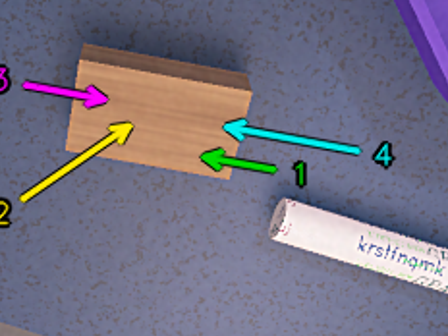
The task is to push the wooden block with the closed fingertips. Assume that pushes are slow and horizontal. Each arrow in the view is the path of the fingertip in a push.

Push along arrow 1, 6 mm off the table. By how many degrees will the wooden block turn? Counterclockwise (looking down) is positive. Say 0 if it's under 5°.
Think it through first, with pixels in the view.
The push goes from (273, 169) to (204, 157).
In the view, it goes mostly left.
The center of mass is at (156, 111).
The push's line passes below the center of mass.
Pushing left, below the center of mass, turns it clockwise.
Answer: -10
